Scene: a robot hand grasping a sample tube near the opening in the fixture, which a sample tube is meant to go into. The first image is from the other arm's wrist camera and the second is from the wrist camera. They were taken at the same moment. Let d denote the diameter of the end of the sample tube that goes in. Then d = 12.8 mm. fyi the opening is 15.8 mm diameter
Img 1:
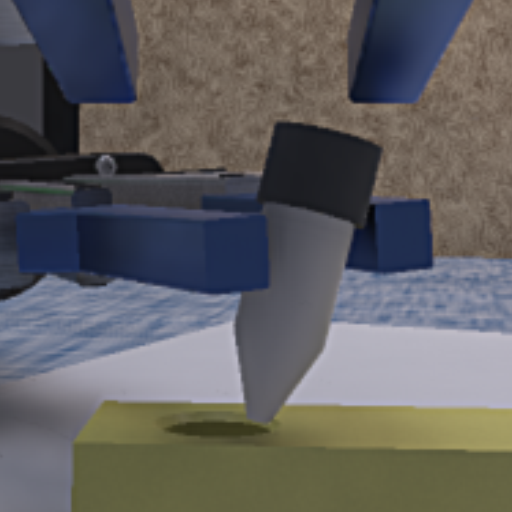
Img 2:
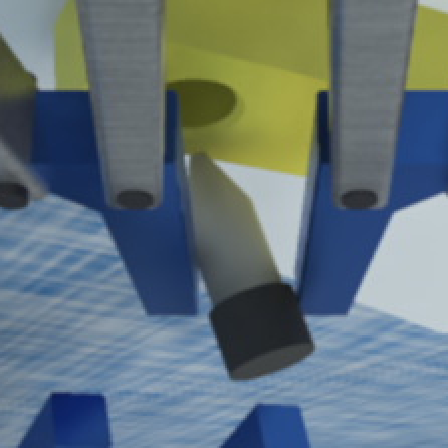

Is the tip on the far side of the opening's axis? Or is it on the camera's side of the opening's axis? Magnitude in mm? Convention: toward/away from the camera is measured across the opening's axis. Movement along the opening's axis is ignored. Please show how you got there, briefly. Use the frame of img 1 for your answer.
Img 1: tip at (258, 420), opening at (217, 423)
Img 2: tip at (197, 156), opening at (190, 110)
Let g be the gap along the axis, d the offset away from img 1's camera, and s the offset to the right in img 1
s ≈ 5.7 mm
In img 1 it looks 0.4 mm out along the axis: 0.98 g + 0.2 d = 0.4
In img 2 it looks 8.0 mm out along the axis: 0.86 g - 0.46 d + 0.22 s = 8.0
Solving: g = 2.5 mm, d = -10.1 mm
Answer: camera's side, 10.1 mm
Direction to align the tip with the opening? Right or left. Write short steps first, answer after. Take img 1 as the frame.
Tip at (258, 420), opening at (217, 423)
Gap along the axis ≈ 2.5 mm
Pushed straight in, it lands at (257, 439)
Its miss has a component of 40.9 px right
Scale that way ≈ 7.23 px/mm
Offset = 40.9 / 7.23 = 5.7 mm
Answer: left
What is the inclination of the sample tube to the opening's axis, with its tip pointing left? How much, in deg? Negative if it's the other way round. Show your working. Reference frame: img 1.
Tip at (258, 420)
30 mm back along its center line: (311, 205)
If it were straight, that would be at (261, 198)
The difference has a component of 51.3 px right
At about 7.36 px/mm, that's 51.3 / 7.36 = 7.0 mm
Its tail end leans asin(7.0 / 30) = 13° that way, so its tip points left
Answer: 13
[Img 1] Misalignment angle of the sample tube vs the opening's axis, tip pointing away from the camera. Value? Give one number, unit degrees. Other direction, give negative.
-6
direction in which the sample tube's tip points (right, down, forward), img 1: [-0.25, 0.96, -0.11]
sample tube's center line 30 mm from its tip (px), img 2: (253, 309)
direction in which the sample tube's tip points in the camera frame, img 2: [-0.33, -0.91, 0.25]
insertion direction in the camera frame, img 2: [-0.08, -0.96, 0.28]
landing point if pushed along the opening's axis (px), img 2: (196, 144)
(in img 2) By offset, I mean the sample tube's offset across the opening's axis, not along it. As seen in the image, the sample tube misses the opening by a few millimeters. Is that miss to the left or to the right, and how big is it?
To the right, 0.7 mm
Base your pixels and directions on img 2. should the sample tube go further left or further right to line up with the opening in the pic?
further left
